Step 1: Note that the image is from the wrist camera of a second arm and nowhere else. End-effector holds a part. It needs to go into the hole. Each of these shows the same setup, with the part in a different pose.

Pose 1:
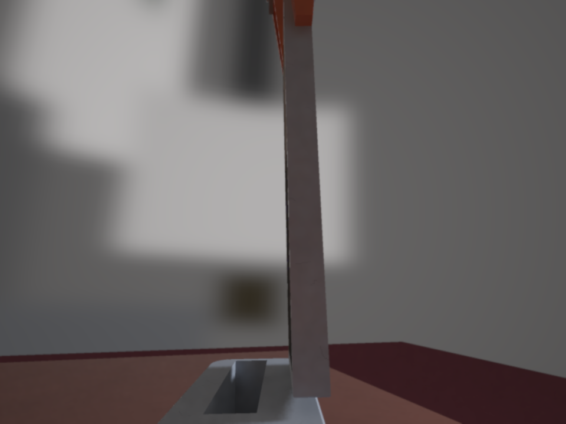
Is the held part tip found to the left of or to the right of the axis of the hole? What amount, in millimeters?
20 mm right

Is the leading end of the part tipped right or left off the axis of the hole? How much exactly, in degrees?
0 deg

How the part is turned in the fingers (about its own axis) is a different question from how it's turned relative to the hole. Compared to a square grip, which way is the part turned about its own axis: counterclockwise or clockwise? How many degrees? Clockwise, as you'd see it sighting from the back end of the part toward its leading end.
0 deg

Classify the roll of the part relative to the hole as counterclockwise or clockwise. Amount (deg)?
0 deg

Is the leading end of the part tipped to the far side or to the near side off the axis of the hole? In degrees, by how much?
3 deg to the near side

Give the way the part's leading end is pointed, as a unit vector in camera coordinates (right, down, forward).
[0.02, 0.96, -0.27]

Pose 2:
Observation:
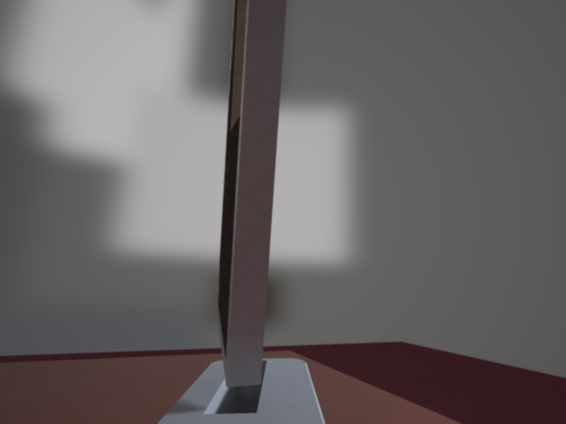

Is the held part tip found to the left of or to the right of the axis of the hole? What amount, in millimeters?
3 mm left

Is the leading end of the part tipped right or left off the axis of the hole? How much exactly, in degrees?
3 deg left

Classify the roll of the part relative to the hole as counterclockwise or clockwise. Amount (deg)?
14 deg counterclockwise

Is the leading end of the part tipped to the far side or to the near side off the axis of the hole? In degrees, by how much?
17 deg to the far side

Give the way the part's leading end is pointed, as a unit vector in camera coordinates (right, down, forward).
[-0.07, 1.00, 0.07]

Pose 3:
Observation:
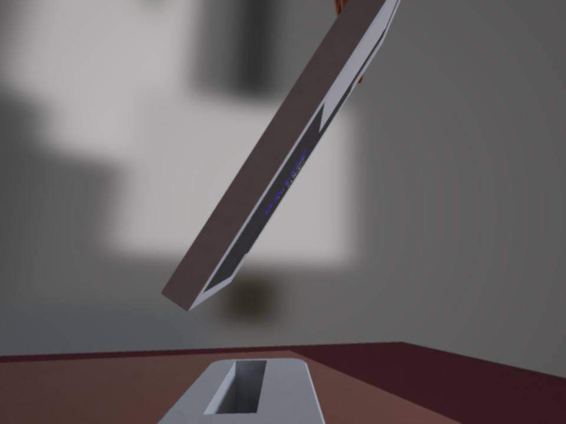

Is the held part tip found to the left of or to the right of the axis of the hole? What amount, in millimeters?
14 mm left

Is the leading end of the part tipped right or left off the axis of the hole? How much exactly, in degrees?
31 deg left

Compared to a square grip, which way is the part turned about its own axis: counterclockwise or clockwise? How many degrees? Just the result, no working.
3 deg counterclockwise

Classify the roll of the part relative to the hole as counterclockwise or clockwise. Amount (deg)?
1 deg clockwise

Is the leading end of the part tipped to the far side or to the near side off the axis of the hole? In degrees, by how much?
17 deg to the far side

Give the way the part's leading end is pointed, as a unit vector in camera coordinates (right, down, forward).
[-0.53, 0.84, -0.03]

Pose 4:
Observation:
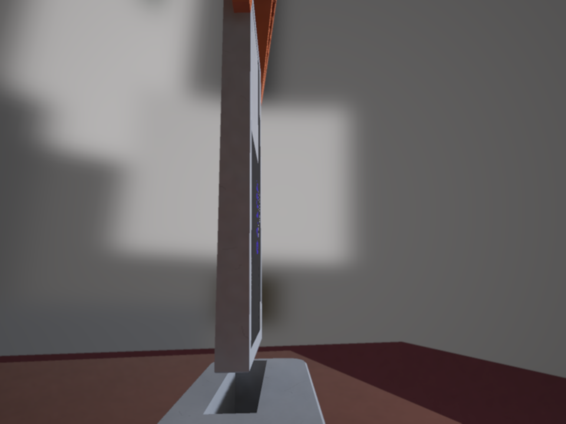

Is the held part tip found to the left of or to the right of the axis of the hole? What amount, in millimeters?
0 mm

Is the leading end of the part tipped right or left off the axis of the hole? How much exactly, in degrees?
0 deg

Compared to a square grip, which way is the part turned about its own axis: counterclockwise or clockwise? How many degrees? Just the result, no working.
0 deg

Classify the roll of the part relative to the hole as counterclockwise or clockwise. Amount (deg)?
0 deg

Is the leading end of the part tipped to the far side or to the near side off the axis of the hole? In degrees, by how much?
0 deg

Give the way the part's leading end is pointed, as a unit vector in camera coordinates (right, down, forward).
[0.02, 0.98, -0.22]

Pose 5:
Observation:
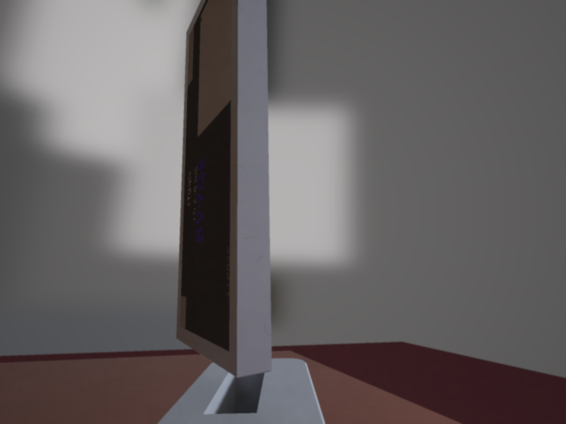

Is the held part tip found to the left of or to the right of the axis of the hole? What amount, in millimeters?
9 mm left

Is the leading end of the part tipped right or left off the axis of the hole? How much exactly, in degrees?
1 deg right

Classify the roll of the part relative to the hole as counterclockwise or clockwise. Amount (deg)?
32 deg counterclockwise

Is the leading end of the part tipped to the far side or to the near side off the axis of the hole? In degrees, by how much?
3 deg to the far side

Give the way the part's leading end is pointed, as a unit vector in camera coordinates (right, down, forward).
[0.02, 0.99, -0.17]

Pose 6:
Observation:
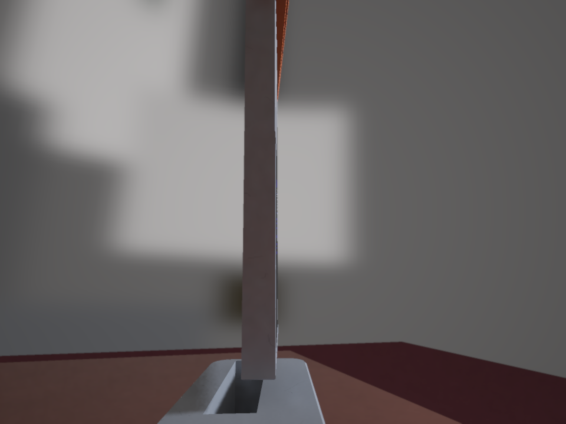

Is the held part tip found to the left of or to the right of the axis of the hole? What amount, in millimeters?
7 mm right

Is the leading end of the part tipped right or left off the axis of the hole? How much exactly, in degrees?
0 deg

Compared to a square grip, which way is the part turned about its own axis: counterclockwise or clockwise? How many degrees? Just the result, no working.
0 deg

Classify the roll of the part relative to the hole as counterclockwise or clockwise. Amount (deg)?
0 deg

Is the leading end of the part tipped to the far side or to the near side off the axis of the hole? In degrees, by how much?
4 deg to the far side

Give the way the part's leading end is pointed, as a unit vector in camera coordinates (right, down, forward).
[0.00, 0.99, -0.14]

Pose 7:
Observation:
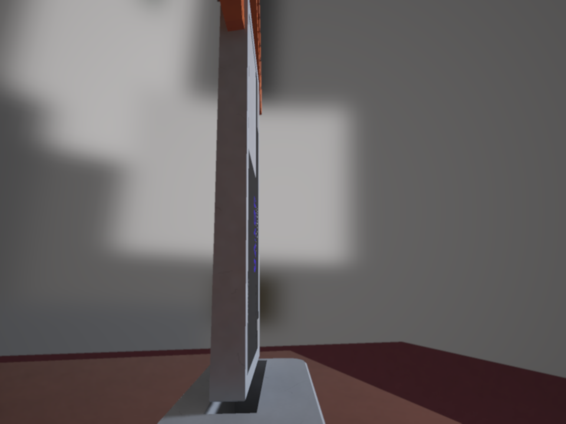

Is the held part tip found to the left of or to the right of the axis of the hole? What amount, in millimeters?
1 mm left

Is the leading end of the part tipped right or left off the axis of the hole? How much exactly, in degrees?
0 deg

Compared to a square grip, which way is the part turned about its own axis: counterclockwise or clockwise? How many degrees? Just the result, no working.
2 deg counterclockwise

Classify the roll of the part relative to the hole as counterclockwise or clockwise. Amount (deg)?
0 deg

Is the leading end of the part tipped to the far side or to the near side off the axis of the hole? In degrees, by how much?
0 deg

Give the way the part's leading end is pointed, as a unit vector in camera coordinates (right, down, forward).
[0.02, 0.98, -0.22]

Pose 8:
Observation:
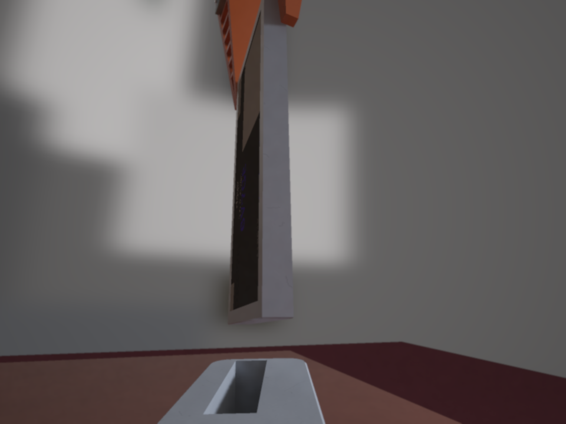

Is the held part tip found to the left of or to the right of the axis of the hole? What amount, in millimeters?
4 mm right

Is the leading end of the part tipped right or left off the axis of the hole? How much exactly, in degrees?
1 deg left

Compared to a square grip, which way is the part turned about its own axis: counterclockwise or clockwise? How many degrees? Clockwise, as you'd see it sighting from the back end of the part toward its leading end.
7 deg clockwise

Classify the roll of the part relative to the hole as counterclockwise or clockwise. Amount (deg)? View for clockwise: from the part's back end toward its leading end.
19 deg counterclockwise

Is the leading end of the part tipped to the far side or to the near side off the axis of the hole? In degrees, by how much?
8 deg to the near side

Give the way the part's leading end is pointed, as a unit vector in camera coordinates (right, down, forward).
[0.02, 0.94, -0.35]
